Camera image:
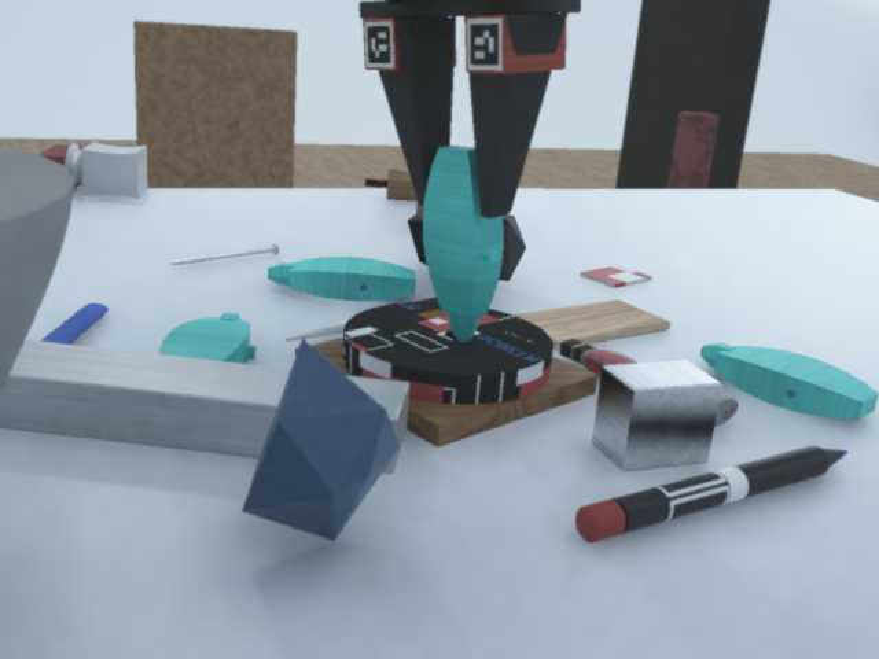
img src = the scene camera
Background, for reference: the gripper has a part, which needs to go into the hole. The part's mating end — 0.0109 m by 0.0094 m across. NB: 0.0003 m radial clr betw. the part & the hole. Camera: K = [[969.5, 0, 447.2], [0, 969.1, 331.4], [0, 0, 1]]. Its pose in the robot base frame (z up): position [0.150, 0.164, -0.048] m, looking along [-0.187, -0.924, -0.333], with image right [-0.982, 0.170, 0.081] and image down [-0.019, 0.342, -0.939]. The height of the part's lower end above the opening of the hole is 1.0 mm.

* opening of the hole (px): (459, 335)
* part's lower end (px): (464, 339)
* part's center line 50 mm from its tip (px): (461, 203)
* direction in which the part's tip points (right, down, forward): [0.02, 0.95, 0.30]
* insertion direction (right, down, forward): [-0.08, 0.94, 0.33]
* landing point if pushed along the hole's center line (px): (464, 342)

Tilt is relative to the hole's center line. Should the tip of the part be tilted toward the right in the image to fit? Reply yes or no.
no

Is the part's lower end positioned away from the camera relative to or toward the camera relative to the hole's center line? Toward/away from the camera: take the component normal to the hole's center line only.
toward

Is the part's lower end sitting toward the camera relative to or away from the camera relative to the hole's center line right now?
toward

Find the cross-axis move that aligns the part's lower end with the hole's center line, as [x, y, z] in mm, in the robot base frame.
[0.3, -7.1, 0.0]

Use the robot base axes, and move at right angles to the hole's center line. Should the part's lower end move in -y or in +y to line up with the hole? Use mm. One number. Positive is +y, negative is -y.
-7

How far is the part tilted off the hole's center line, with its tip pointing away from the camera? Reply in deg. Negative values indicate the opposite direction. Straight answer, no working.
-2

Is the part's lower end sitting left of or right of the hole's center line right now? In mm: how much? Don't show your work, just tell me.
right, 2 mm
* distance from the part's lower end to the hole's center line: 7 mm
